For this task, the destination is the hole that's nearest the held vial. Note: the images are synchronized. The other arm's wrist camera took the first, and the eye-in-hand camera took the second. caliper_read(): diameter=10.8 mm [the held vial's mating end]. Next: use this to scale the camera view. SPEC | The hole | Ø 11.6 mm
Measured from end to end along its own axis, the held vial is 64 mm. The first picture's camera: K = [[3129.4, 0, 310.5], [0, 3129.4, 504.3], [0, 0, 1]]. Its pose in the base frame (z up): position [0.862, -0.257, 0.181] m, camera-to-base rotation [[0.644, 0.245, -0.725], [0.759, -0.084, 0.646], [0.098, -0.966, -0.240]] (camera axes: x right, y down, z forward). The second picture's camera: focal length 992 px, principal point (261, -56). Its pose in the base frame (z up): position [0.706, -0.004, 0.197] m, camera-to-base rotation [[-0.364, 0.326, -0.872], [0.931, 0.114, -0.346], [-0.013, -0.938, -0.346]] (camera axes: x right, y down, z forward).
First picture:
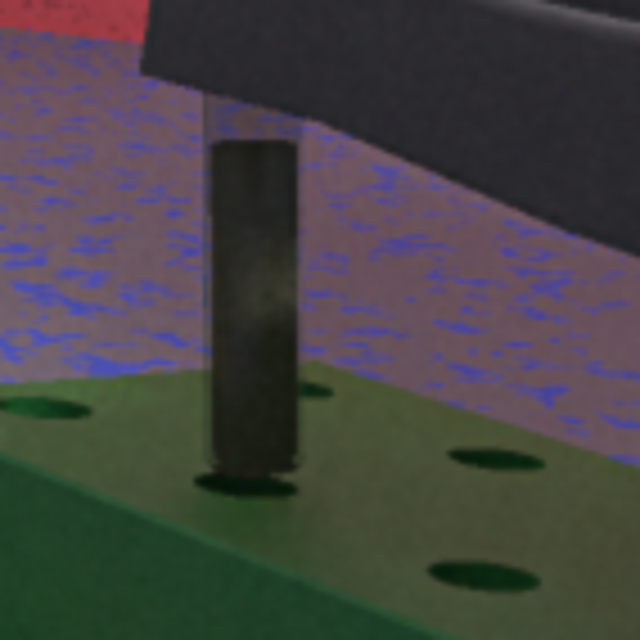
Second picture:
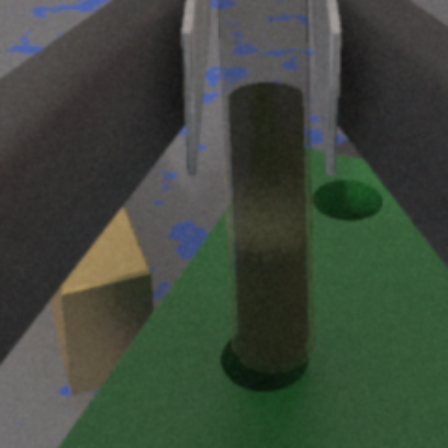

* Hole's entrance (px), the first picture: (246, 485)
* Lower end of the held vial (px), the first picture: (254, 467)
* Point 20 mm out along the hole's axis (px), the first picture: (263, 305)
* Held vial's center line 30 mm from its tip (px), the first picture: (253, 193)
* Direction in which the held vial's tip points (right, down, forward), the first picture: [0.00, 0.98, 0.21]
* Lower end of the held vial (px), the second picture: (273, 348)
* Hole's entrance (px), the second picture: (264, 358)
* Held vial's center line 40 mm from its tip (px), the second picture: (264, 60)
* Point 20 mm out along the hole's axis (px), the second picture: (262, 230)
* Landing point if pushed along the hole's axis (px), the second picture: (273, 359)
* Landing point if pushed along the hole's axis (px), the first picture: (253, 483)
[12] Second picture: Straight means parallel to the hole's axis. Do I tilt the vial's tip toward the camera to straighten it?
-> No.
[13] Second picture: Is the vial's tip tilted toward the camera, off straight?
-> Yes.
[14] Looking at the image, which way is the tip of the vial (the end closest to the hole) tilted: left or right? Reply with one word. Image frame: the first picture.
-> right
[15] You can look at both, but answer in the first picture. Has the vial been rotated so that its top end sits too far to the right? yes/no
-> no
